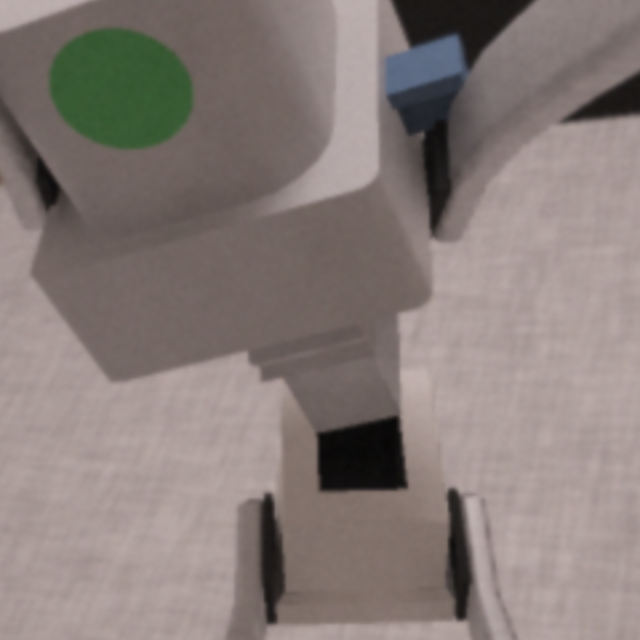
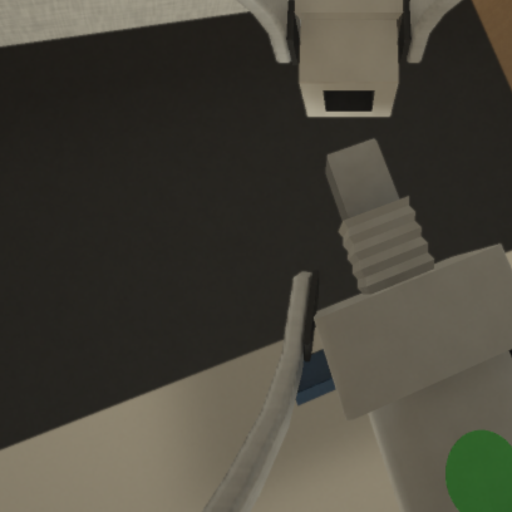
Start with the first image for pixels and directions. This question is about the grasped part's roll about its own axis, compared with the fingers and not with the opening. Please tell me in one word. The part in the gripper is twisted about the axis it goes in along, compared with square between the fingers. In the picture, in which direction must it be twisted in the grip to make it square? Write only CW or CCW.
CCW

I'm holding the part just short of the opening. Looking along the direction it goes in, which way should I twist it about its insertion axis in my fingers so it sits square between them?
Counterclockwise

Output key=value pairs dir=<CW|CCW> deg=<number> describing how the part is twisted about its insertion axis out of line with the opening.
dir=CW deg=4

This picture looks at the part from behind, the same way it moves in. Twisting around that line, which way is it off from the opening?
Clockwise.

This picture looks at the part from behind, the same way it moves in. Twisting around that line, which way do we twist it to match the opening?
Counterclockwise.

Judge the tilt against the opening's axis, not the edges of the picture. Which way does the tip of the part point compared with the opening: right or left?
Right

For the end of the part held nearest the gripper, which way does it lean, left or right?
left

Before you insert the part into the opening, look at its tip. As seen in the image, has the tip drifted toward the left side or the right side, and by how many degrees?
The right side, 20 degrees
